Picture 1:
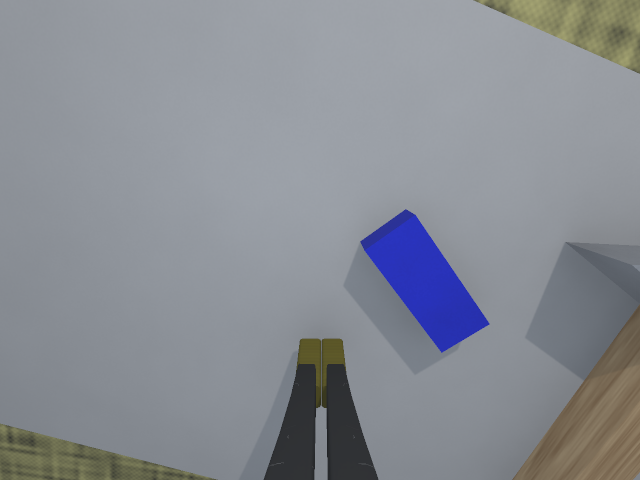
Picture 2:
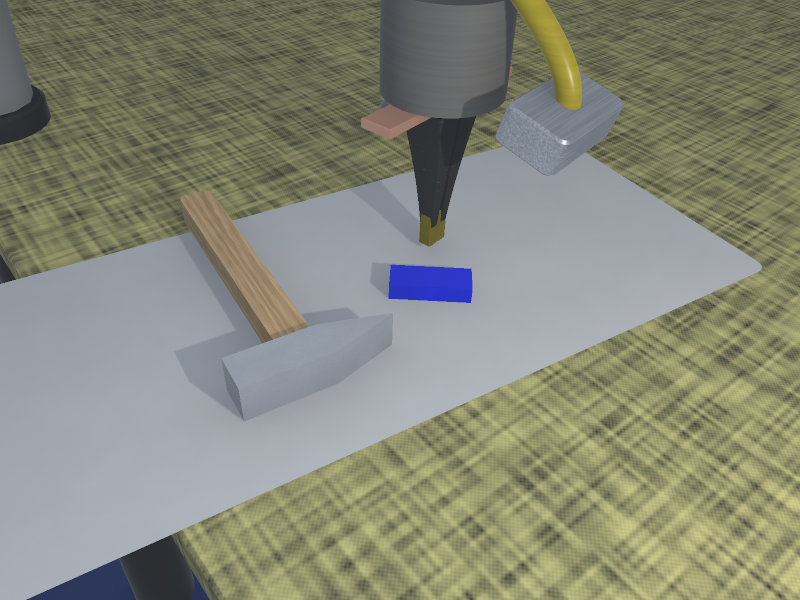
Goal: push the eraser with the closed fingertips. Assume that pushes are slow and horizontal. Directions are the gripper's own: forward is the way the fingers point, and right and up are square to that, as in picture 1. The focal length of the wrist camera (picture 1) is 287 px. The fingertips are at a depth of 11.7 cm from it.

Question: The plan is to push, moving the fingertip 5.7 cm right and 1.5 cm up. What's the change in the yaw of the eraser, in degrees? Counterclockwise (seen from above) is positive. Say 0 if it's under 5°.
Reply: 38
